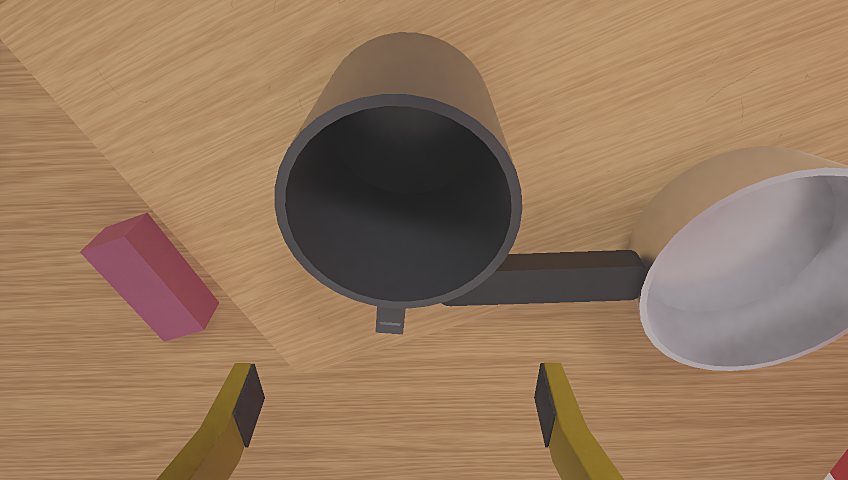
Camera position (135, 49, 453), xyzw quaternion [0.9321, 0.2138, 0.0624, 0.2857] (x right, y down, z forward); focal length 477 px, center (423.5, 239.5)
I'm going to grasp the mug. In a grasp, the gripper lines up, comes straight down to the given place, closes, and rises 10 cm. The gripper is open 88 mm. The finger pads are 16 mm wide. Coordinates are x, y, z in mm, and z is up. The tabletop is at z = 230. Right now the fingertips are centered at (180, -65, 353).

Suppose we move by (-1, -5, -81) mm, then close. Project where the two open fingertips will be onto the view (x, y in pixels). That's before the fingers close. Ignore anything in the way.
(307, 245) and (496, 244)

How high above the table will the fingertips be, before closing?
41 mm

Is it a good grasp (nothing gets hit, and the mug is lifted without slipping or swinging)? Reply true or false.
true

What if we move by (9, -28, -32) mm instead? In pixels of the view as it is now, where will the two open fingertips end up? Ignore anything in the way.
(288, 364) and (503, 364)

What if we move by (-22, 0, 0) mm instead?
(189, 359) and (476, 359)
